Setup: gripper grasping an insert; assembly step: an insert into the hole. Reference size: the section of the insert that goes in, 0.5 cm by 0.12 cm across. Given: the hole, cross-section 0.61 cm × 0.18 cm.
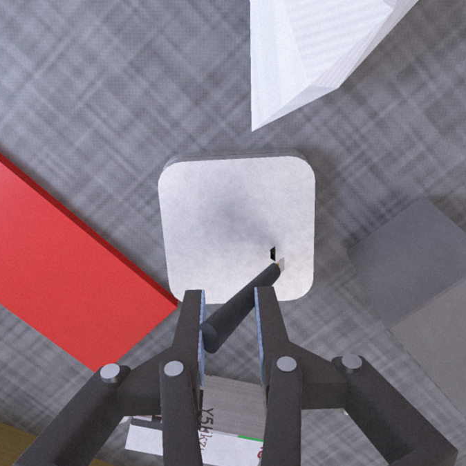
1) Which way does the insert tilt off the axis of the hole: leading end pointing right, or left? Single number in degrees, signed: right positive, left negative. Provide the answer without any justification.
31
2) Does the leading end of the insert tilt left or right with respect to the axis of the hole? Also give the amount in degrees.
right, 31°
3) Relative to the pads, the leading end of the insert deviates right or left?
right
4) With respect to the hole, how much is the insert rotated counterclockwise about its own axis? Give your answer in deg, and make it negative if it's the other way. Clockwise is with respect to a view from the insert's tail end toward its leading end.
0
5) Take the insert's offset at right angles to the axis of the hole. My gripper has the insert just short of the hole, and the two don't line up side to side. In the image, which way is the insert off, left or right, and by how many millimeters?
Right, 2.7 mm
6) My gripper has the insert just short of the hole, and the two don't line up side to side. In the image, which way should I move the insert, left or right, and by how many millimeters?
Left, 2.7 mm
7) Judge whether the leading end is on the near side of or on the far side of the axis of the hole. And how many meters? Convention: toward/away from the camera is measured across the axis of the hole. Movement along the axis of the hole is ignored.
far side, 0.0020 m
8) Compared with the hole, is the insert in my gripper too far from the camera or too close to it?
It's too far from the camera.
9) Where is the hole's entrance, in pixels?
(272, 253)
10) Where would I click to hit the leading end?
(282, 262)
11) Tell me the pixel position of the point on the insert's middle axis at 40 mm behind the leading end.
(220, 325)
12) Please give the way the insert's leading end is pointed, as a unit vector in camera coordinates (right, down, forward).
[0.52, -0.37, 0.77]
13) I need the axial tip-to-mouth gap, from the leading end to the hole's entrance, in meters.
0.0041 m
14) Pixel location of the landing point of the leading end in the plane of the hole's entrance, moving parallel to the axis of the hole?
(281, 257)
